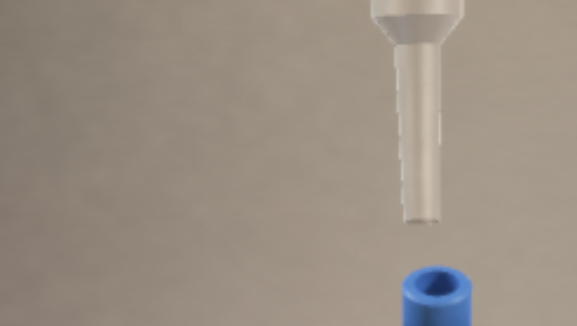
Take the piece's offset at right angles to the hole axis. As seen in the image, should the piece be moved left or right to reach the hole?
Right
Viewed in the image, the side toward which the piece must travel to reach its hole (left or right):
Right
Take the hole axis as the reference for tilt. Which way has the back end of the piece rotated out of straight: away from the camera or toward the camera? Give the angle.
Away from the camera, 22°
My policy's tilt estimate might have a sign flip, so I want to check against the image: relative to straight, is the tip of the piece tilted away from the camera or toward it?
The tip is tilted toward the camera.
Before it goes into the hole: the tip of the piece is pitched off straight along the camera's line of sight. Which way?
Toward the lens
